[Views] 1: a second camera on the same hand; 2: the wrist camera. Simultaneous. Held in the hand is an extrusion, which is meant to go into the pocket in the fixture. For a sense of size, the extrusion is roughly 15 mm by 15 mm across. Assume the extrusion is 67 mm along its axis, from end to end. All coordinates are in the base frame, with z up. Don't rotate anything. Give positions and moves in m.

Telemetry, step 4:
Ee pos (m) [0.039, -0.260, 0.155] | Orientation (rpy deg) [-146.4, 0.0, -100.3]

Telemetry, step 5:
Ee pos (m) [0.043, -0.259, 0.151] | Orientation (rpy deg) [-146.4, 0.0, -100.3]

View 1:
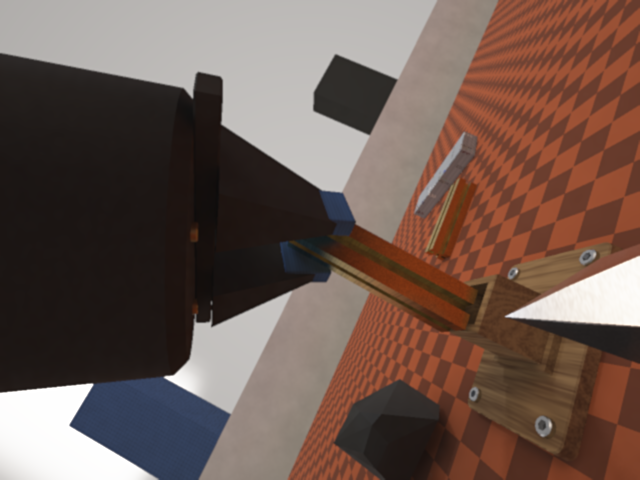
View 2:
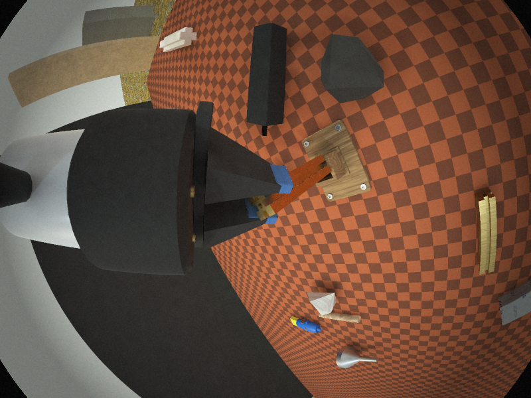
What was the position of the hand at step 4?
[0.039, -0.260, 0.155]

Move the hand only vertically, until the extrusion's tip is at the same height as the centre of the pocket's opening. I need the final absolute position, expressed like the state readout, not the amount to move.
[0.043, -0.259, 0.149]
